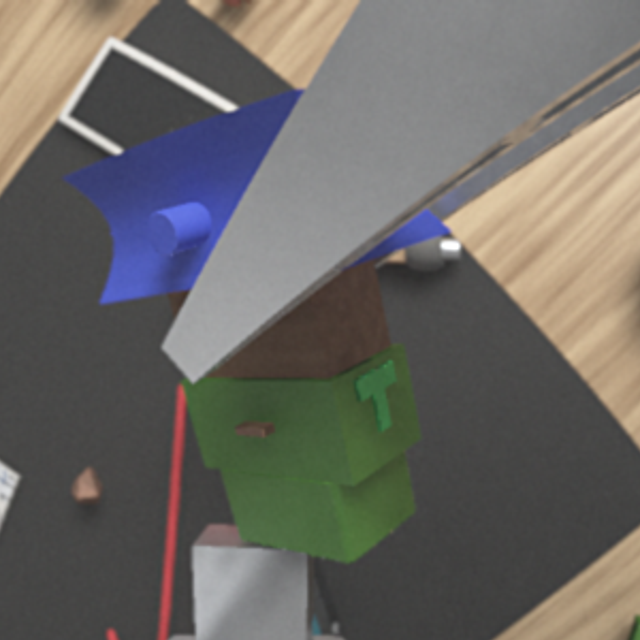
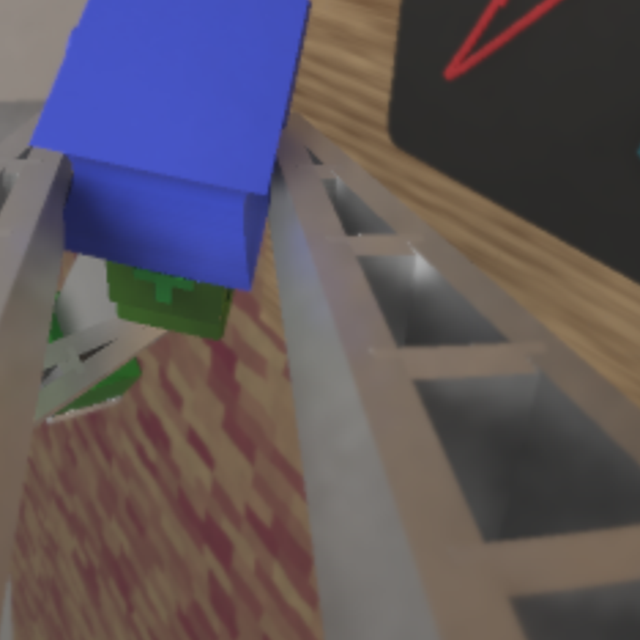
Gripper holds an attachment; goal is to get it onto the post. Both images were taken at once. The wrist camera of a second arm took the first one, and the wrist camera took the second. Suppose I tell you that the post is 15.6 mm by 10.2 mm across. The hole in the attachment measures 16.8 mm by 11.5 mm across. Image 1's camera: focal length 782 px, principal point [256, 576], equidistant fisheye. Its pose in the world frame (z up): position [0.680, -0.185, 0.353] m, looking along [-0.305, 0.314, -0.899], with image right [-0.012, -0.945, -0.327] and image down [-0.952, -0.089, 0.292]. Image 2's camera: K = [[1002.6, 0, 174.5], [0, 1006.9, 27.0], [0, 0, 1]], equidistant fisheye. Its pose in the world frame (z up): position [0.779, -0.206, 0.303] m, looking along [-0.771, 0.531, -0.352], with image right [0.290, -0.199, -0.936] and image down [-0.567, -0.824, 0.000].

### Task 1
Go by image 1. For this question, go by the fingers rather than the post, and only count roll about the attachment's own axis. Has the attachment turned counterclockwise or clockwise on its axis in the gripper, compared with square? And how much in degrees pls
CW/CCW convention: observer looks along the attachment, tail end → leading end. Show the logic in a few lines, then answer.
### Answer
Across its leading end, its midline runs from [290, 551] to [359, 501]
Square in the fingers, that would run from [301, 553] to [349, 500]
So it's rolled about 13° clockwise
Final answer: clockwise, 13°

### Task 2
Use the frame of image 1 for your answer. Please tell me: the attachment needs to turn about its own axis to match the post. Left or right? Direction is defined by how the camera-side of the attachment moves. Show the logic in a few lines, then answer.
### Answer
Across its leading end, its midline runs from [290, 551] to [359, 501]
Matched to the post, that would run from [323, 552] to [329, 502]
So it's rolled about 36° left
Final answer: right

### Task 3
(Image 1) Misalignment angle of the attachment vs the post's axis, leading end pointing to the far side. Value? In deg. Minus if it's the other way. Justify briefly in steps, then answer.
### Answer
If it were straight, the attachment would be seen about 74° from end-on
It's seen about 65° from end-on
Its tail end leans 74 - 65 = 9° to the near side, so its leading end points to the far side
Final answer: 9

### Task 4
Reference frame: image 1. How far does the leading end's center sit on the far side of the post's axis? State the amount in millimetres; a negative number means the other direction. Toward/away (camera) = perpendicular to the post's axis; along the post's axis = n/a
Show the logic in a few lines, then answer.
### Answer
Image 1: leading end at [326, 525], post at [255, 536]
Image 2: leading end at [185, 267], post at [168, 208]
Let g be the gap along the axis, d the offset away from image 1's camera, and s the offset to the right in image 1
s ≈ 9.7 mm
In image 1 it looks 1.4 mm out along the axis: 0.95 g + 0.3 d - 0.01 s = 1.4
In image 2 it looks -5.8 mm out along the axis: 0.47 g + 0.74 d - 0.48 s = -5.8
Solving: g = 2.6 mm, d = -3.2 mm
Final answer: -3.2

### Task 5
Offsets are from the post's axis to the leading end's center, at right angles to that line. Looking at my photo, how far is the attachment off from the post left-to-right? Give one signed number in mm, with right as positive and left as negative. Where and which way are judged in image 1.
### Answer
+9.7 mm

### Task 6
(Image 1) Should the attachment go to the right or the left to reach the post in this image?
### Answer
The left
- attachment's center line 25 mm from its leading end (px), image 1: [283, 347]
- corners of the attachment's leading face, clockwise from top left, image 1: [237, 540], [306, 493], [419, 511], [351, 565]
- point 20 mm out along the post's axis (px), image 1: [254, 393]
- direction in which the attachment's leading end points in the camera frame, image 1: [0.24, 0.85, 0.46]
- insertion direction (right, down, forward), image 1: [0.01, 0.94, 0.35]
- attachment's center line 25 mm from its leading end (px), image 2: [190, 167]
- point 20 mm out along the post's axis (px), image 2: [207, 146]
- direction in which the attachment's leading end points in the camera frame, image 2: [-0.01, 0.67, 0.74]
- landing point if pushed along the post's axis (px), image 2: [180, 274]
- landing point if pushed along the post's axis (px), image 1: [326, 544]
